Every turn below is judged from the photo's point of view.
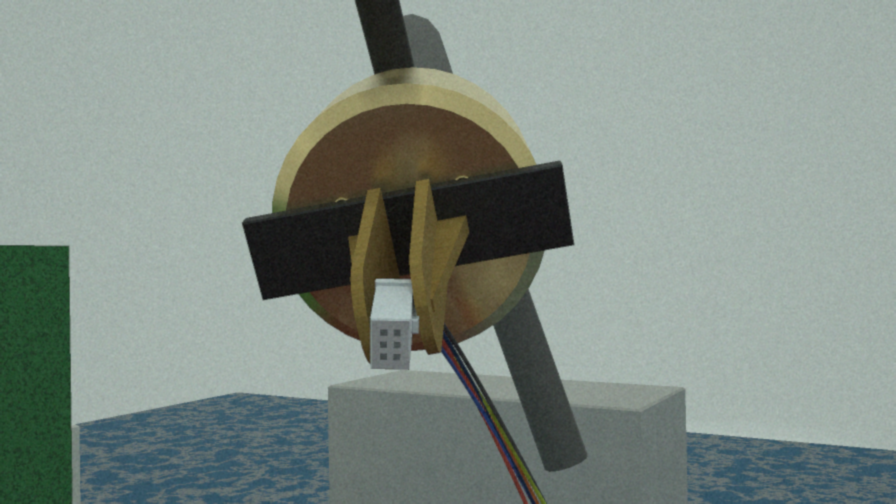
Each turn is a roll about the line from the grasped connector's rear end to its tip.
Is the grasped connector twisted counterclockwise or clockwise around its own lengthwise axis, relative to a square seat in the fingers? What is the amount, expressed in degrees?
12.4 deg clockwise

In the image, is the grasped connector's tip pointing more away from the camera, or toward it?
Toward

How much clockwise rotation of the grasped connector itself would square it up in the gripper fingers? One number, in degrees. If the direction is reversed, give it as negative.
-12.4
